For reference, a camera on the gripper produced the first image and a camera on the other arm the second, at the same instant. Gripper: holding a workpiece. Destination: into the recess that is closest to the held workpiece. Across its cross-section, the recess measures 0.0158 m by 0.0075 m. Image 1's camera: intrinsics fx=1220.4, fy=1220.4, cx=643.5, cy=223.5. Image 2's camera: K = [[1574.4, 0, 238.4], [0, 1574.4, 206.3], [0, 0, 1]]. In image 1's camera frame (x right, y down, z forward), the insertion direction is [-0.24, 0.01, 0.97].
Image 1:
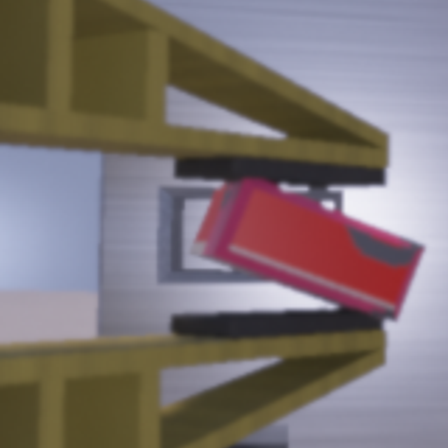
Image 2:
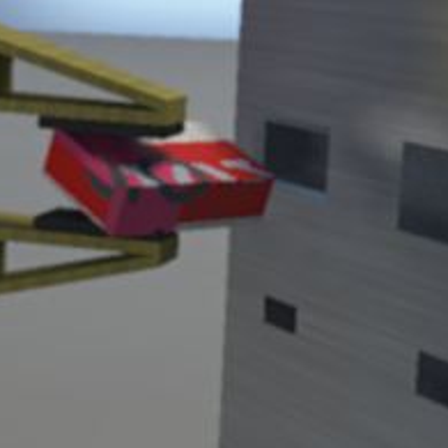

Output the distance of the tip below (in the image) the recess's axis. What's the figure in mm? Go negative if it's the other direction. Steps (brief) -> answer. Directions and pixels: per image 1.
Tip at (279, 249), recess at (252, 236)
Gap along the axis ≈ 9.8 mm
Pushed straight in, it lands at (284, 247)
Its miss has a component of 12.0 px toward the bottom of the picture
Scale that way ≈ 9.78 px/mm
Offset = 12.0 / 9.78 = 1.2 mm
Answer: 1.2
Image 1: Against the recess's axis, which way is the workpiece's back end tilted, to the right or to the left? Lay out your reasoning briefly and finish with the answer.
Tip at (279, 249)
20 mm back along its center line: (315, 250)
If it were straight, that would be at (265, 252)
The difference has a component of 50.0 px to the right
At about 13.1 px/mm, that's 50.0 / 13.1 = 3.8 mm
Its back end leans asin(3.8 / 20) = 11° that way, so its tip points to the left
Answer: Right
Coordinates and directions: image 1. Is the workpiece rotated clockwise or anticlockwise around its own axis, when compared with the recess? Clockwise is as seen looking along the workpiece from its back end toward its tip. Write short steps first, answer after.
Across its tip, its midline runs from (269, 273) to (288, 225)
Matched to the recess, that would run from (278, 275) to (279, 223)
So it's rolled about 20° clockwise
Answer: Clockwise
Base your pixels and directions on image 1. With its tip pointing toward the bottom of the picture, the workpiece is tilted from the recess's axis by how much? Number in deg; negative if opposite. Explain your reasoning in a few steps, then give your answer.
Tip at (279, 249)
20 mm back along its center line: (315, 250)
If it were straight, that would be at (265, 252)
The difference has a component of 2.4 px toward the top of the picture
At about 12.6 px/mm, that's 2.4 / 12.6 = 0.2 mm
Its back end leans asin(0.2 / 20) = 1° that way, so its tip points toward the bottom of the picture
Answer: 1
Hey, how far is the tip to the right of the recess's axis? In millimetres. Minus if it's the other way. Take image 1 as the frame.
3.2
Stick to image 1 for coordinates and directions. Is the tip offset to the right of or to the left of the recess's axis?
Right
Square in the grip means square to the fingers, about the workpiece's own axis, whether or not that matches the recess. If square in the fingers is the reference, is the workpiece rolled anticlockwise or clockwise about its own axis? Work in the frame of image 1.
Clockwise
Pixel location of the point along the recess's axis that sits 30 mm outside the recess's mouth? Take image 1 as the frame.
(222, 237)
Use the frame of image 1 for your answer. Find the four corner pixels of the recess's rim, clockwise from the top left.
(170, 197), (332, 200), (331, 273), (168, 272)
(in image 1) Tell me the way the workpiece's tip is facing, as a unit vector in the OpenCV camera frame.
[-0.42, 0.02, 0.91]
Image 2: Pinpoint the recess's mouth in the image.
(288, 156)
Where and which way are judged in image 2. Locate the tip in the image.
(236, 171)
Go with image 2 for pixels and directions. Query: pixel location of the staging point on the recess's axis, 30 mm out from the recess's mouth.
(78, 162)
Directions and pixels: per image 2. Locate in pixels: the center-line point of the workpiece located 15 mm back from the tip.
(142, 177)
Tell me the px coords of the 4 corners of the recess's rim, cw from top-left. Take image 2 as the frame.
(258, 120), (324, 135), (321, 194), (255, 176)
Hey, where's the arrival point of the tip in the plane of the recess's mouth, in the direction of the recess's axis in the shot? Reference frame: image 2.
(301, 169)
